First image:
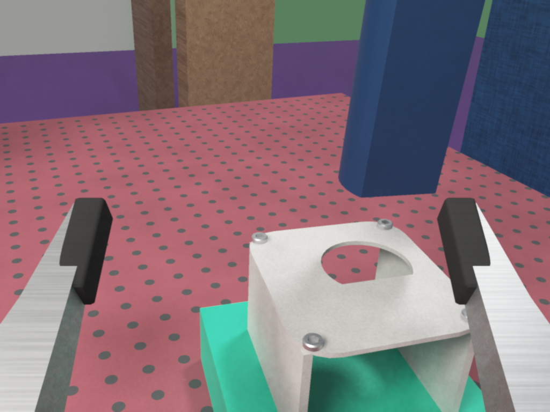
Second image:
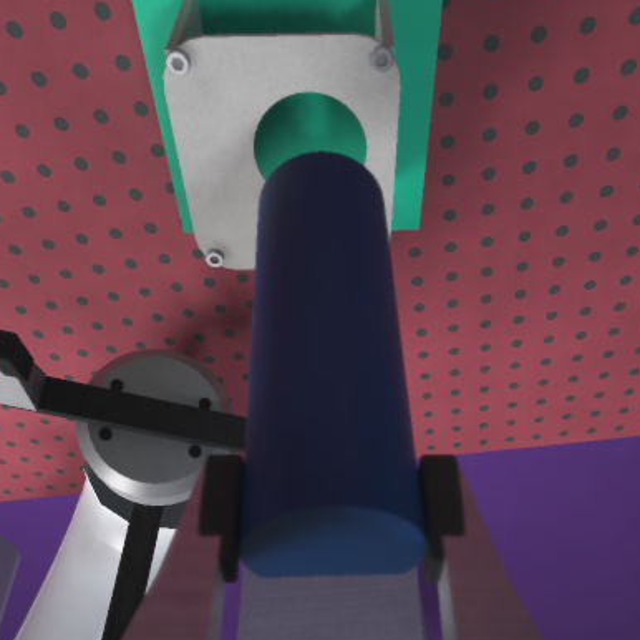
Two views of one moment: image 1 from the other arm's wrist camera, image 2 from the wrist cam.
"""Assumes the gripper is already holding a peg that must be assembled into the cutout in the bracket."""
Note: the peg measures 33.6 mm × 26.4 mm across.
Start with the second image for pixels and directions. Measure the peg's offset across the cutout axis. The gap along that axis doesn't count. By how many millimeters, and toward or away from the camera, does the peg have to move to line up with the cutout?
1 mm away from the camera.

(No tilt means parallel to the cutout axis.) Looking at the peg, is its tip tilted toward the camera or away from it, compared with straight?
toward

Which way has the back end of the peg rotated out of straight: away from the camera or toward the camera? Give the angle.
Away from the camera, 2°

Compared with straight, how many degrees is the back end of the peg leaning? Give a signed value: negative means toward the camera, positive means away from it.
+2°

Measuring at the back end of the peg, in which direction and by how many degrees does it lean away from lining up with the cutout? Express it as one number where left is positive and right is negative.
-2°

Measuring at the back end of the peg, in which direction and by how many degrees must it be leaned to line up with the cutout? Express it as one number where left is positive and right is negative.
+2°

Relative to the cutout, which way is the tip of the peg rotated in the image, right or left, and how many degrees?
Left, 2 degrees

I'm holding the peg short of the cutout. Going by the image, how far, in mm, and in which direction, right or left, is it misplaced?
4 mm, right
